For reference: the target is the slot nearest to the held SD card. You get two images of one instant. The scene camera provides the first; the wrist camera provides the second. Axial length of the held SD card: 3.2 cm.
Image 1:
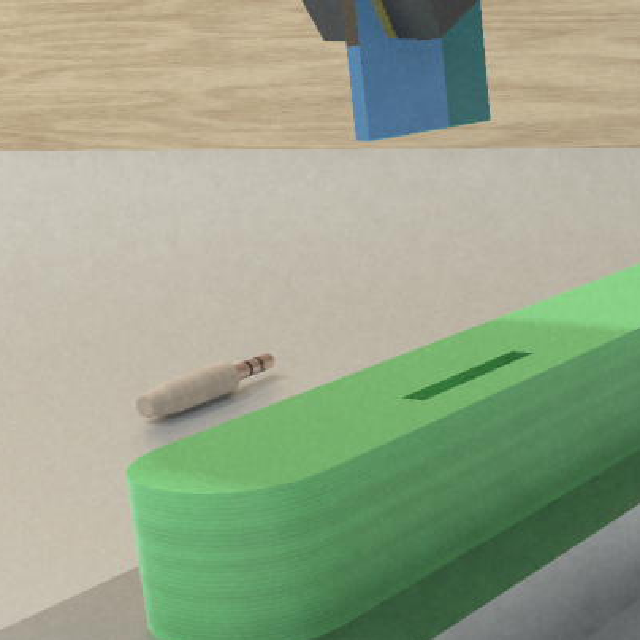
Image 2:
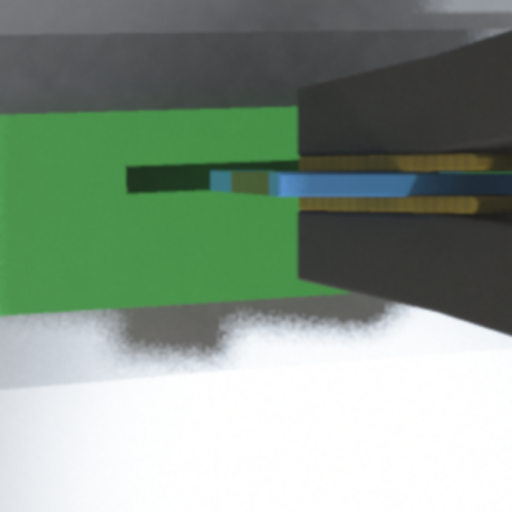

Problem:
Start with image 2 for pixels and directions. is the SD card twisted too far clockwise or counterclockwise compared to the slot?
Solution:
clockwise
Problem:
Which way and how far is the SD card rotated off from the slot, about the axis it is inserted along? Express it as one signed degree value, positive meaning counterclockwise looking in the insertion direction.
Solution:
-2.4°
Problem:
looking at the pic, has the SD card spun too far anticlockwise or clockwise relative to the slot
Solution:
clockwise
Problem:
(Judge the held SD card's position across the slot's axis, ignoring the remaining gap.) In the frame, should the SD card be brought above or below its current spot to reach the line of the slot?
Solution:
Above
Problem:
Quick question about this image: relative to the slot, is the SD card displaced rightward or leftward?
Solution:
It's displaced rightward.
